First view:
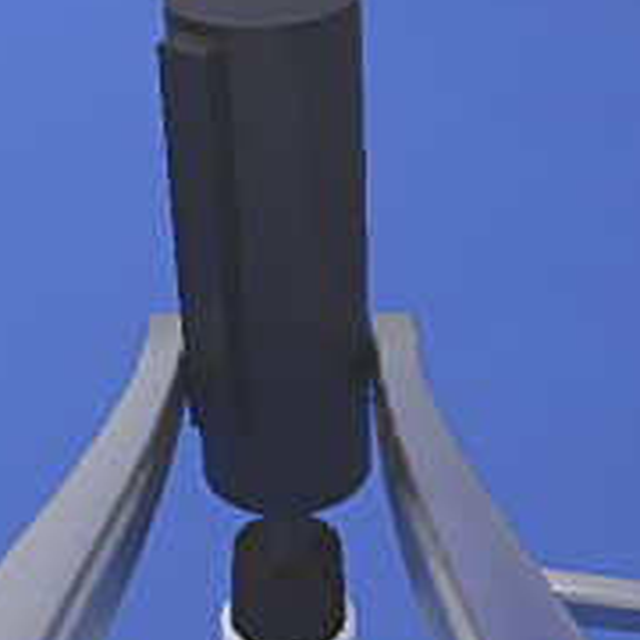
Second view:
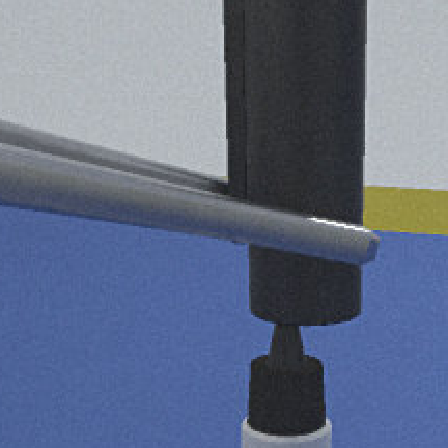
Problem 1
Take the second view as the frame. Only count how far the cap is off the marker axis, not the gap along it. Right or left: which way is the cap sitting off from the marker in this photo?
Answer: right
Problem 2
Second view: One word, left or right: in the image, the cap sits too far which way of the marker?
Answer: right
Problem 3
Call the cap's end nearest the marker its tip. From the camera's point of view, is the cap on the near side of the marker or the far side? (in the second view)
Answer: The far side.
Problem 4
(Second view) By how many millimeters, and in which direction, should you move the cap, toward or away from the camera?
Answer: 0.8 mm toward the camera
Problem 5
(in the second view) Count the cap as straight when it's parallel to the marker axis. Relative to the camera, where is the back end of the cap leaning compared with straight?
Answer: Away from the camera
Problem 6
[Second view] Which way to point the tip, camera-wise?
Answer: Away from the camera.
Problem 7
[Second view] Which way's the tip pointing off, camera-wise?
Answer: Toward the camera.
